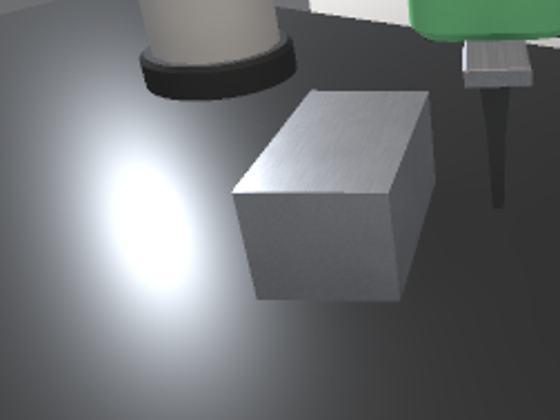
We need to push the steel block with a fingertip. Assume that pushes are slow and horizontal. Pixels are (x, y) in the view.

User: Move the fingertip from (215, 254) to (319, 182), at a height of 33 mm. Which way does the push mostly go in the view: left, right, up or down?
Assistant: right

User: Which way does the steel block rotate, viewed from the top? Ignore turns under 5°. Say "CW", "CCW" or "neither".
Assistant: neither
